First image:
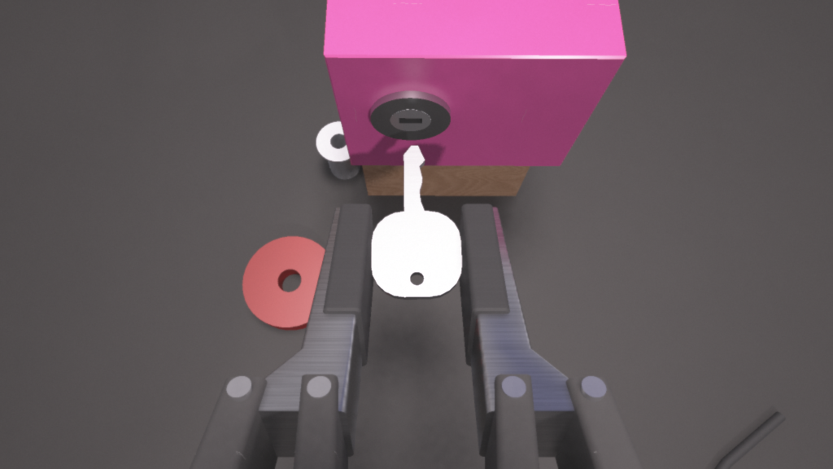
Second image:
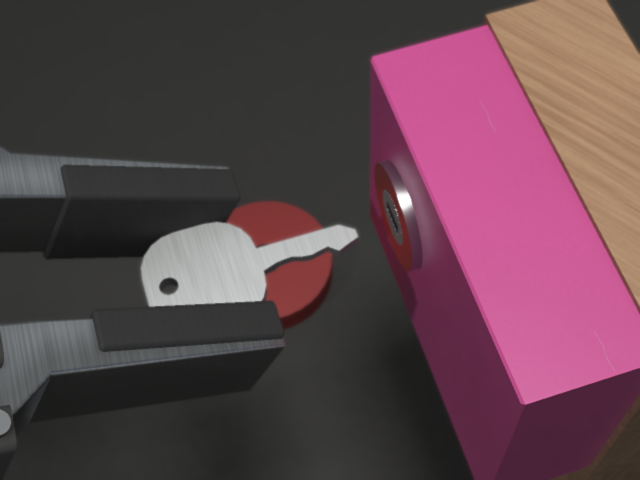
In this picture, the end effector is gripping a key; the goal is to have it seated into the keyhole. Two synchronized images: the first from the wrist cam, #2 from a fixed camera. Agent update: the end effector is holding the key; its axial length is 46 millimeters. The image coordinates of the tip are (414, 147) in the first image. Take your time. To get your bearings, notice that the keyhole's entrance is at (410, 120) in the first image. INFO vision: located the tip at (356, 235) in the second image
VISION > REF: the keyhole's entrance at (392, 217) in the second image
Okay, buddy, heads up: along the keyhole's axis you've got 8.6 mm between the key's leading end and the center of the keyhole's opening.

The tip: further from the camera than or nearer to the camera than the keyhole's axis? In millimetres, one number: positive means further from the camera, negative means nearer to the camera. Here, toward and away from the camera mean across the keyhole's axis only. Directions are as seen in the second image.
0.2

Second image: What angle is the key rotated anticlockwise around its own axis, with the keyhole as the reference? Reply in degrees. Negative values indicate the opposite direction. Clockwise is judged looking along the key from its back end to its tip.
0

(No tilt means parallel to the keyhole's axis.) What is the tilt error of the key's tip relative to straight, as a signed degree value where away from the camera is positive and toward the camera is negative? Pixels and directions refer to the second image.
+2°

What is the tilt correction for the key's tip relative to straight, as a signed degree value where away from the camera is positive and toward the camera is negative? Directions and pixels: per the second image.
-2°
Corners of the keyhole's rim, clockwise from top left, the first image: (398, 118), (422, 118), (422, 123), (399, 123)
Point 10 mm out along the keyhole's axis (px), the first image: (410, 150)
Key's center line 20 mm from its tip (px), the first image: (415, 209)
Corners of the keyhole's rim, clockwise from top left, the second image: (387, 200), (398, 227), (397, 234), (387, 207)
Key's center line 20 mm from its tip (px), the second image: (266, 261)
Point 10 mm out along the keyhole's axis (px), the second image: (348, 230)
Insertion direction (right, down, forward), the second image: [0.95, -0.28, 0.11]
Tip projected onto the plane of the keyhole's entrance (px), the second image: (394, 224)
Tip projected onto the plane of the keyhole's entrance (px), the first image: (414, 122)

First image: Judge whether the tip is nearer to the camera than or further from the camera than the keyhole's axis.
Further

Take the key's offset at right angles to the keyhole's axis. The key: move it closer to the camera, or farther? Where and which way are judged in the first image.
Closer
